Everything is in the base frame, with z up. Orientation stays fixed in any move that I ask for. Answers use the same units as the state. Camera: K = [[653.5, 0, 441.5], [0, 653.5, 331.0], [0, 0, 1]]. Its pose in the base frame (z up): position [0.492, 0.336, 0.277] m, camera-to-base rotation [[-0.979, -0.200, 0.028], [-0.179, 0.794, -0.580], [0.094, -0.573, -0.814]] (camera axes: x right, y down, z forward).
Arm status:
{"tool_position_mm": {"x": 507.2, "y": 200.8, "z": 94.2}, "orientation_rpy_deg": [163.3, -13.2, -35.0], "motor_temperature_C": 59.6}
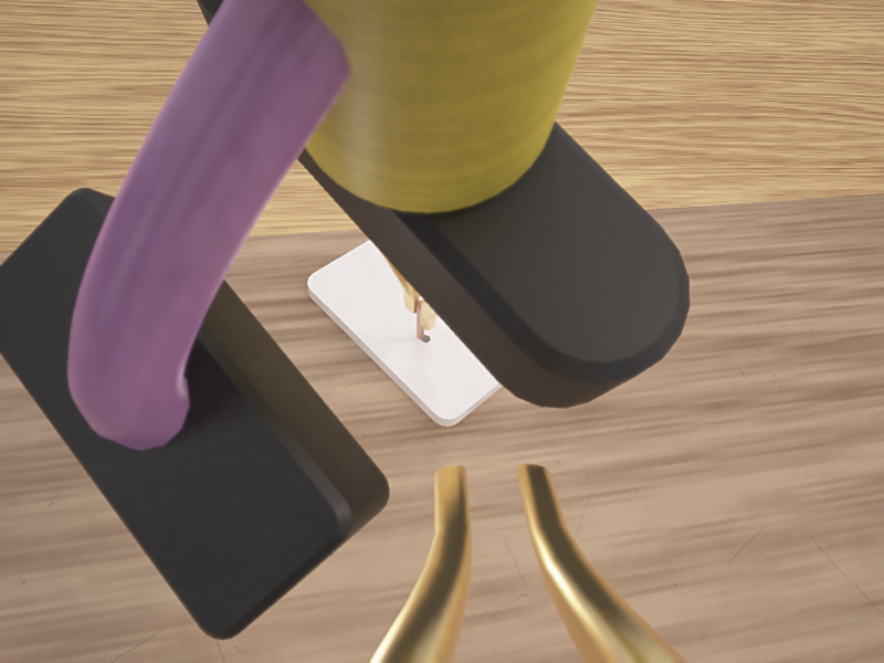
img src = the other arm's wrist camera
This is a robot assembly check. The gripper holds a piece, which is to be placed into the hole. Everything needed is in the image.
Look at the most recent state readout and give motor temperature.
59.6 C
